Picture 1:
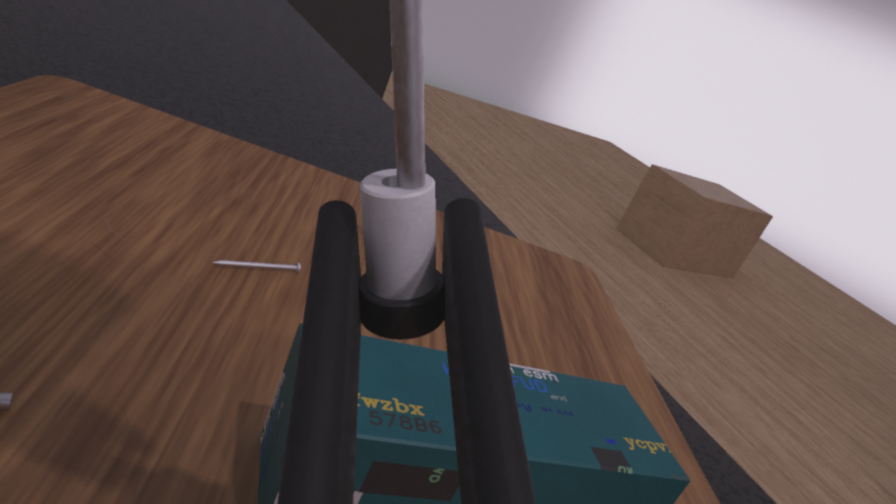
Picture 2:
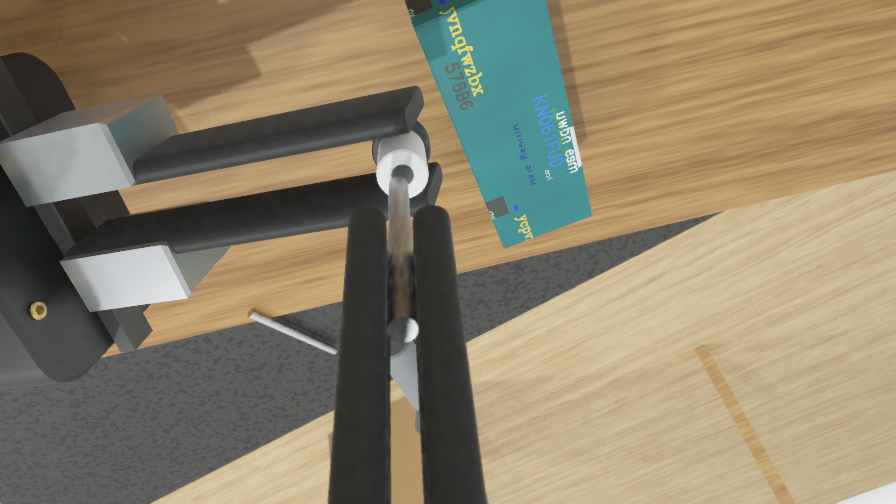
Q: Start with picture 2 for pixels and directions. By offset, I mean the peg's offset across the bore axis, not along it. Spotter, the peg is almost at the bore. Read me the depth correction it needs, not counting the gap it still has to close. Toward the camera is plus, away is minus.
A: +2.3 mm
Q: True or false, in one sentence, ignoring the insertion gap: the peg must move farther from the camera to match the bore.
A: False, it must not move farther from the camera.
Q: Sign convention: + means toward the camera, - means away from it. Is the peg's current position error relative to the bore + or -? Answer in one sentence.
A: The error is -.
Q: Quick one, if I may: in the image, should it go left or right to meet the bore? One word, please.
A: right
